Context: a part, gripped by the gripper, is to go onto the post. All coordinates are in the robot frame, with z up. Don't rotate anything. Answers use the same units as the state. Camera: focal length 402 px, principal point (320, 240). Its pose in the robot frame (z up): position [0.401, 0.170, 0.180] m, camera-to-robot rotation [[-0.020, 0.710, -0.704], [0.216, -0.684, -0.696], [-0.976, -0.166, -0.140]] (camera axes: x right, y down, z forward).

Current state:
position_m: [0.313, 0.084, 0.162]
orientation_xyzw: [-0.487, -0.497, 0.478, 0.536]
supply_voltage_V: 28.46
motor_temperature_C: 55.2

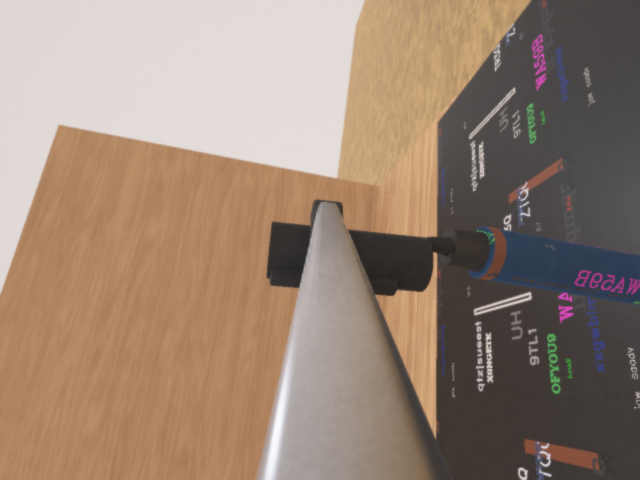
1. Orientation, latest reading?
[-0.487, -0.497, 0.478, 0.536]
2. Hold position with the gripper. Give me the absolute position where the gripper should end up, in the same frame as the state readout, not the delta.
[0.313, 0.084, 0.162]
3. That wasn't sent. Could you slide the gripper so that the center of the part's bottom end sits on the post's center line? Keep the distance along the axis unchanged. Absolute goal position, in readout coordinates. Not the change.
[0.304, 0.085, 0.162]
